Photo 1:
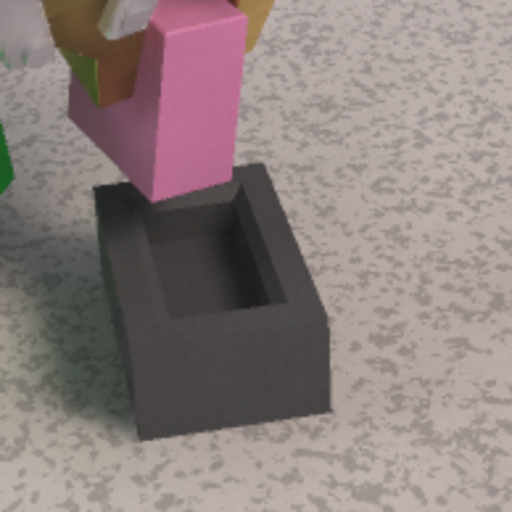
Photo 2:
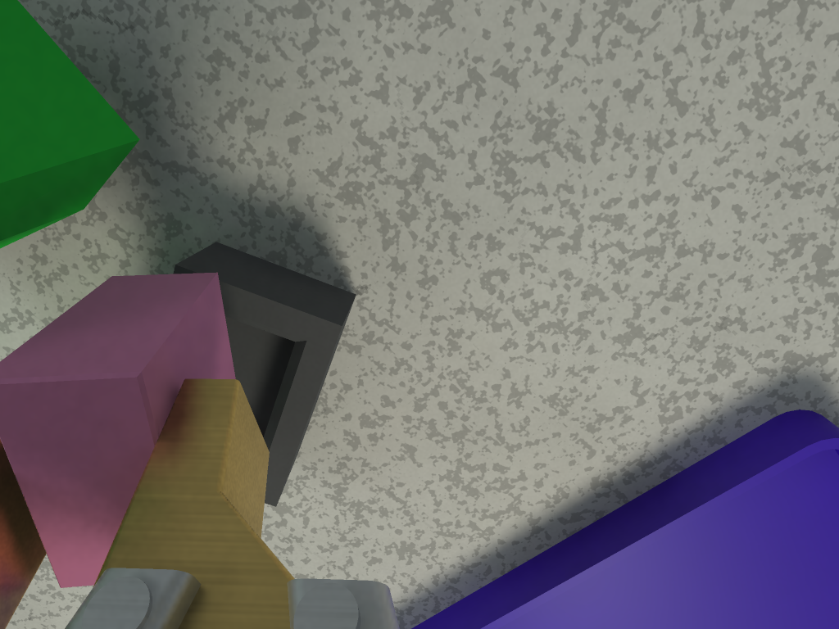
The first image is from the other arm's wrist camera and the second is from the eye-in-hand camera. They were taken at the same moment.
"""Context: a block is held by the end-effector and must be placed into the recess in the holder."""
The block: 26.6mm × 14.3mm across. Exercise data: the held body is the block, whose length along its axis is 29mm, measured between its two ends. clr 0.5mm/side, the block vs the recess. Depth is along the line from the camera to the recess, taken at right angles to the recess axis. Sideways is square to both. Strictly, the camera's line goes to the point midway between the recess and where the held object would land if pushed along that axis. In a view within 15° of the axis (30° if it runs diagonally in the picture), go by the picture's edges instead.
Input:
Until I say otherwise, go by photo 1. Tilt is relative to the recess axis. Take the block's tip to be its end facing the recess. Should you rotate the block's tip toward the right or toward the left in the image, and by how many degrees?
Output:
Toward the right, 7.9°
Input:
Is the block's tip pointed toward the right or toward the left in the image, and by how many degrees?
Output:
Toward the left, 7.9°
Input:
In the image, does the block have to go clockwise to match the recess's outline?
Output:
Yes.
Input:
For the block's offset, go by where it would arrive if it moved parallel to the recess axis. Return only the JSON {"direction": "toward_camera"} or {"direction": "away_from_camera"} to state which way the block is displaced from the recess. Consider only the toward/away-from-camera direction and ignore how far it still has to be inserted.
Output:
{"direction": "away_from_camera"}
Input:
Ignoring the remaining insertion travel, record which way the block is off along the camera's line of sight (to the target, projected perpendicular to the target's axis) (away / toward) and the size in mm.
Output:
Away, 10.9 mm
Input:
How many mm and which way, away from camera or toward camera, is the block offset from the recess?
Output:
10.9 mm away from the camera.
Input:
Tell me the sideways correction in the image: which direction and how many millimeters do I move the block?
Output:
Right, 7.5 mm
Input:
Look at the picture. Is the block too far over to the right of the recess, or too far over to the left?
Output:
left
